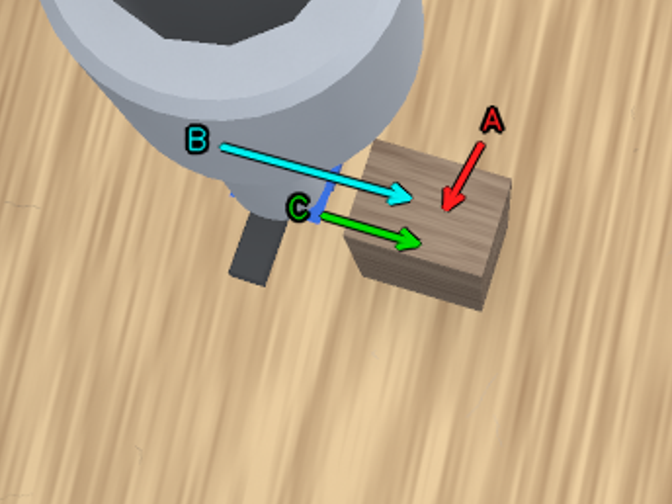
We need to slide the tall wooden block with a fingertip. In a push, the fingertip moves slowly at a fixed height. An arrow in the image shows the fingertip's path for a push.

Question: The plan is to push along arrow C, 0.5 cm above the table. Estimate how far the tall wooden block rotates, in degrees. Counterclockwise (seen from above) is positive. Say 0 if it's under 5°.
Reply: 0
